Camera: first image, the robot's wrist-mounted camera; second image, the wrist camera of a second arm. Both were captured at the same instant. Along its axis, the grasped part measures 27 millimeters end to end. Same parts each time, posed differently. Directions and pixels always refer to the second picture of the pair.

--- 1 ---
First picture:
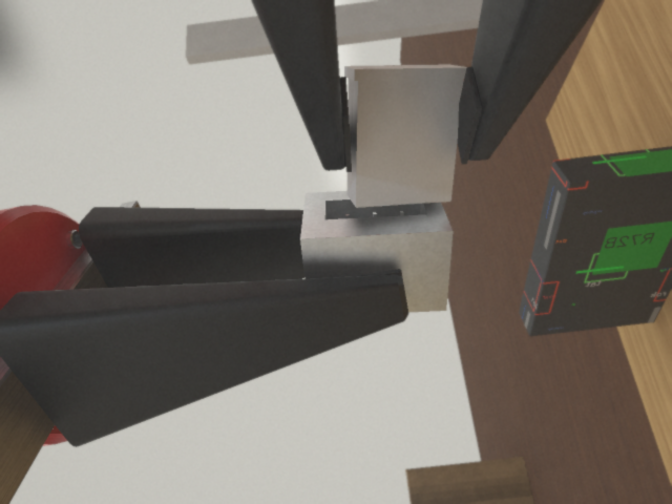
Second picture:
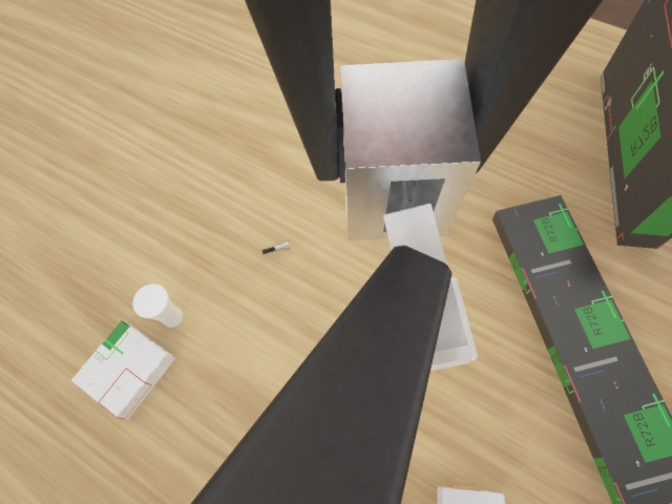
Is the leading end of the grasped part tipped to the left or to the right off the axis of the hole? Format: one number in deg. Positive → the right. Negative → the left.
-7
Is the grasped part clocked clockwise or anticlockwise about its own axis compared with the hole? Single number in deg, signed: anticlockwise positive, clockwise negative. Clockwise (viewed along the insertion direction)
11
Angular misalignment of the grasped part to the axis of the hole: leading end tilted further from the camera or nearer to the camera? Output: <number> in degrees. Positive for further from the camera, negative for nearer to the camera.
-5
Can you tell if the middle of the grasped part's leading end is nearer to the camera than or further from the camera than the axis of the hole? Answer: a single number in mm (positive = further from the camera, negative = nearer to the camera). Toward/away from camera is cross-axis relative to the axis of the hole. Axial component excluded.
5.2
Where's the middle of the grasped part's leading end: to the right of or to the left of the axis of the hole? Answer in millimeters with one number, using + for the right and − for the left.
-0.3
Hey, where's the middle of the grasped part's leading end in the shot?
(411, 226)

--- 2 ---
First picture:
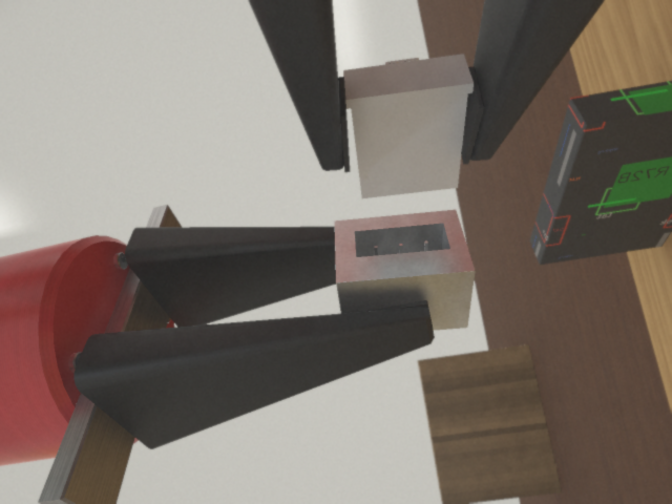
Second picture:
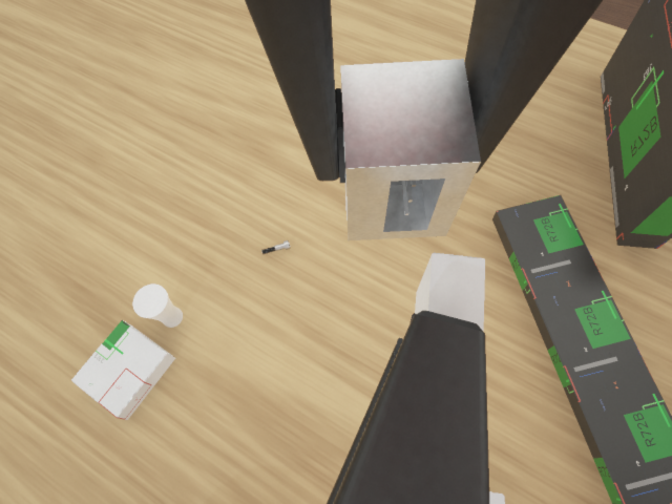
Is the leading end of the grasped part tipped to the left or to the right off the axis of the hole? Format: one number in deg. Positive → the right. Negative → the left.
10
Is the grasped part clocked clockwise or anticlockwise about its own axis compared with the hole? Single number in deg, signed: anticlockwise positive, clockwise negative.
0
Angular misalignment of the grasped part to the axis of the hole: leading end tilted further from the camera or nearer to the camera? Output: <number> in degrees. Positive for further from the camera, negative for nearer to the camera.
3
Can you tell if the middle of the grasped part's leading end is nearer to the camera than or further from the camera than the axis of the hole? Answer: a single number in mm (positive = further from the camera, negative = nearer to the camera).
3.2
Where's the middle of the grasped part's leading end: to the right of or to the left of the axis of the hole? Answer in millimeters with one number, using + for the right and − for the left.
5.1
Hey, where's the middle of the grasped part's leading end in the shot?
(447, 276)
